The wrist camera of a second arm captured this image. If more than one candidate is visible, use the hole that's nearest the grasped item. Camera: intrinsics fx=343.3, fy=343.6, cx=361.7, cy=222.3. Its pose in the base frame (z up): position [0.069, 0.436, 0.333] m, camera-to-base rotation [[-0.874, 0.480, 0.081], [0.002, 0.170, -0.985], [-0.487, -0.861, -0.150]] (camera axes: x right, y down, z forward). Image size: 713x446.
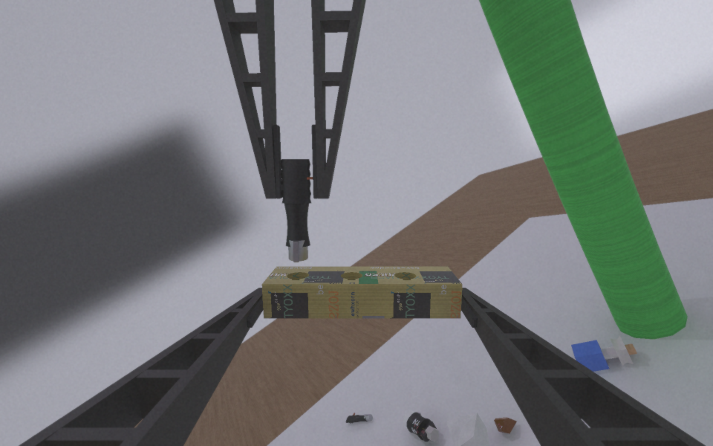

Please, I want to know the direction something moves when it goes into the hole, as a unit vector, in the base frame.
[0.49, 0.00, -0.87]

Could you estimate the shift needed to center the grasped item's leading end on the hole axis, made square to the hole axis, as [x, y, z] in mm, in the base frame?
[0.4, 0.0, 0.2]

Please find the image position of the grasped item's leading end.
[298, 258]

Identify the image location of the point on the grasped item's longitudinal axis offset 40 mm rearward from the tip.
[295, 171]

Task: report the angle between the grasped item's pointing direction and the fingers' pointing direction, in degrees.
0°

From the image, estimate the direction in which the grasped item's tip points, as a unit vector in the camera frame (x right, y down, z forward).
[0.00, 0.99, 0.17]

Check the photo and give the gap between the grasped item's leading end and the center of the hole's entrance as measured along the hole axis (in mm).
8.1 mm

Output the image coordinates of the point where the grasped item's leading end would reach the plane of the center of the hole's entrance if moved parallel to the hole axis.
[299, 275]
